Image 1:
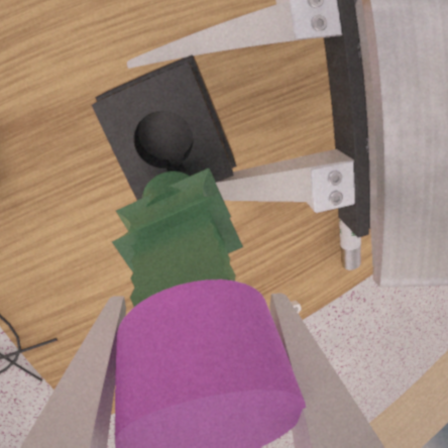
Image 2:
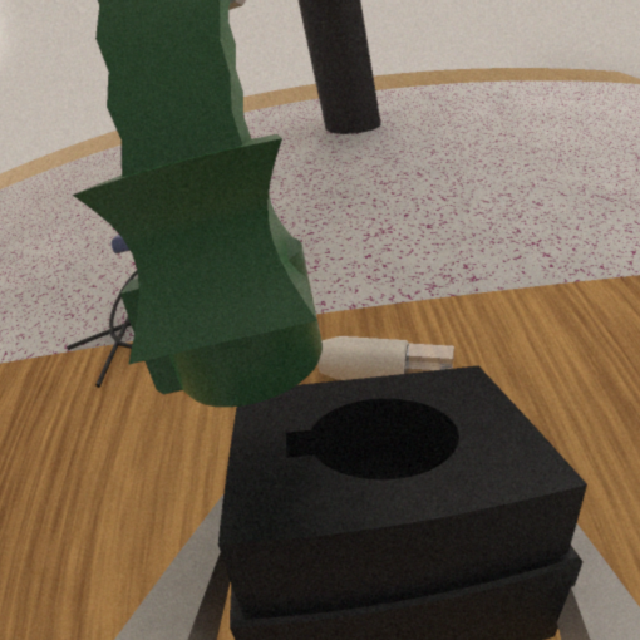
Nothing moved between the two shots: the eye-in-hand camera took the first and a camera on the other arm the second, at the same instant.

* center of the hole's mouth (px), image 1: [163, 140]
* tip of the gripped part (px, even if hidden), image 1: [171, 197]
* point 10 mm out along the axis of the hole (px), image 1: [159, 149]
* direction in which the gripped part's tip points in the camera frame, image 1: [-0.13, -0.41, 0.90]
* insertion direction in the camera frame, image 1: [0.01, -0.34, 0.94]
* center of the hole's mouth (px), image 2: [383, 433]
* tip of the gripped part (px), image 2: [251, 365]
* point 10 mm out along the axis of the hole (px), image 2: [381, 358]
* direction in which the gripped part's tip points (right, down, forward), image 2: [0.12, 0.88, 0.46]
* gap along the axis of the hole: 9.4 mm
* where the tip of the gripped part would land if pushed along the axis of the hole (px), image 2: [262, 434]
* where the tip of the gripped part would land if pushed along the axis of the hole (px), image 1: [174, 185]

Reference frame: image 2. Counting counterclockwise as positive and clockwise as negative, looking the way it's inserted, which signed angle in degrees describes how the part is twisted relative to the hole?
2°

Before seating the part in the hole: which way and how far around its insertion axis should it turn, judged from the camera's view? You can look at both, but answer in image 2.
clockwise 2°

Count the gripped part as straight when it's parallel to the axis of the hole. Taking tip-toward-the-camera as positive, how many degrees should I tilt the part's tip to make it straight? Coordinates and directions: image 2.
6 degrees

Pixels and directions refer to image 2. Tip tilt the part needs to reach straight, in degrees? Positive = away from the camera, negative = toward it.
-6°

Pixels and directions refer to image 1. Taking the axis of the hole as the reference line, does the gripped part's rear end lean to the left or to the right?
right

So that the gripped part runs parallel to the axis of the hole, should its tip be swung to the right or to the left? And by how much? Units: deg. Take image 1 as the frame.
9 degrees right
